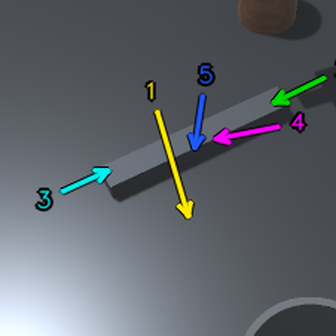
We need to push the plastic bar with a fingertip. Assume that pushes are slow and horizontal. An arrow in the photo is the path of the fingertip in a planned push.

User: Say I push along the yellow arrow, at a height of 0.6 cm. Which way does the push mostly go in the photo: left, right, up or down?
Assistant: down

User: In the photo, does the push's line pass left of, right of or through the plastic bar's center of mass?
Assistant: Left of it

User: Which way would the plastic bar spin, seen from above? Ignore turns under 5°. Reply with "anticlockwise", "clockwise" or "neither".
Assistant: anticlockwise
